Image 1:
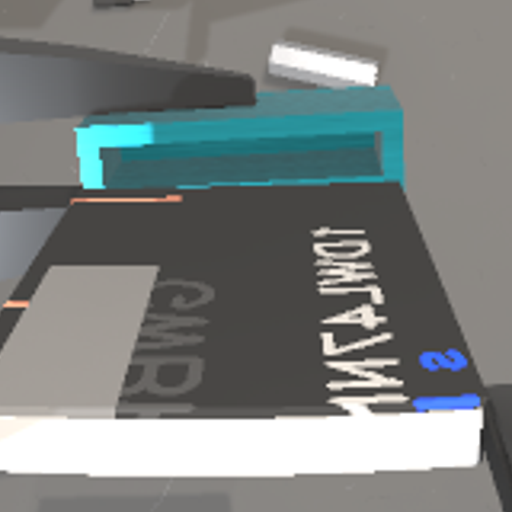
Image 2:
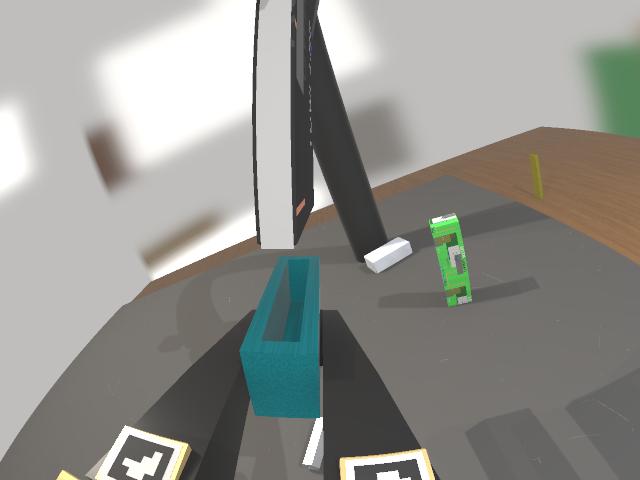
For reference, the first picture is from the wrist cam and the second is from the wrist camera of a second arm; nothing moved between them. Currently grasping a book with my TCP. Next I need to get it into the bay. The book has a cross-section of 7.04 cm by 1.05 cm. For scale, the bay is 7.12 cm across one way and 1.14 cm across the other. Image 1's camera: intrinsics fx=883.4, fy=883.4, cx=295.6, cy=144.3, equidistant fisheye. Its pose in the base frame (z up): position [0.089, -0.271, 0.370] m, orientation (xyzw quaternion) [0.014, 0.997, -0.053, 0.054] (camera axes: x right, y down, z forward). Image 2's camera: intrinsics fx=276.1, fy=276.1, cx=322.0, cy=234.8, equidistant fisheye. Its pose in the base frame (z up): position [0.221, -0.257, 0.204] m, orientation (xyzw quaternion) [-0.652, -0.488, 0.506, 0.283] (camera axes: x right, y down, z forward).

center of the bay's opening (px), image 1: (240, 161)
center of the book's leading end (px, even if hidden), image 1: (239, 206)
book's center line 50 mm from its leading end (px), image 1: (227, 305)
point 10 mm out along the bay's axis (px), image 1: (237, 173)
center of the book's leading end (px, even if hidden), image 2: (294, 221)
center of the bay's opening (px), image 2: (292, 288)
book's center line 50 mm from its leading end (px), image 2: (292, 89)
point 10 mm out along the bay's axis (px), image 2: (290, 265)
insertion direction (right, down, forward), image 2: [0.01, 0.97, 0.25]
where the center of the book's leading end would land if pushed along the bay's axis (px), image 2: (297, 287)
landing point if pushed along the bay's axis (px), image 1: (245, 169)

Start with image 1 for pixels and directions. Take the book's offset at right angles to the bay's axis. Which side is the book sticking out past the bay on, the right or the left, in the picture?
right

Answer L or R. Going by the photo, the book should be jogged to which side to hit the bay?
L

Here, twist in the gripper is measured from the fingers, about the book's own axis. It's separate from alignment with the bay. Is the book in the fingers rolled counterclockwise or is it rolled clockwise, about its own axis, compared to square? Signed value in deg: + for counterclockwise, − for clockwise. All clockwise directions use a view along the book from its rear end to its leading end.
0

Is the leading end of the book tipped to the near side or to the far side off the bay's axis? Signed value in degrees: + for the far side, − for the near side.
0

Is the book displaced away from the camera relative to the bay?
Yes

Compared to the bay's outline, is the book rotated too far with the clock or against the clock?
with

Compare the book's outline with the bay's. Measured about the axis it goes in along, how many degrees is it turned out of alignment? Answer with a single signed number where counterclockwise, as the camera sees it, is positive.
-2 degrees
